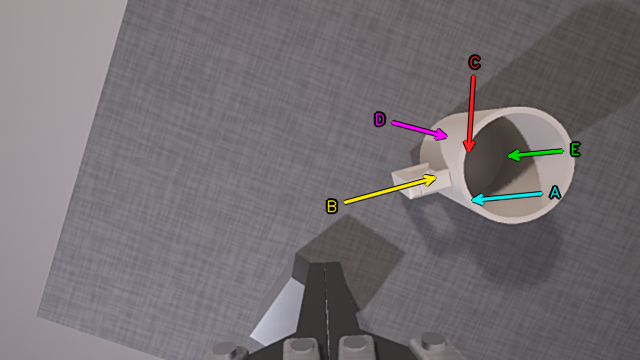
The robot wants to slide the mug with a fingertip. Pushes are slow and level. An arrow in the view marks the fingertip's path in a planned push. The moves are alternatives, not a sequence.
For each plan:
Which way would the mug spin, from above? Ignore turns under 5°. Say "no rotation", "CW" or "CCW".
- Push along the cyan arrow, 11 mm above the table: CW
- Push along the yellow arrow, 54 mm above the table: no rotation
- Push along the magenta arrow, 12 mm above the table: CW
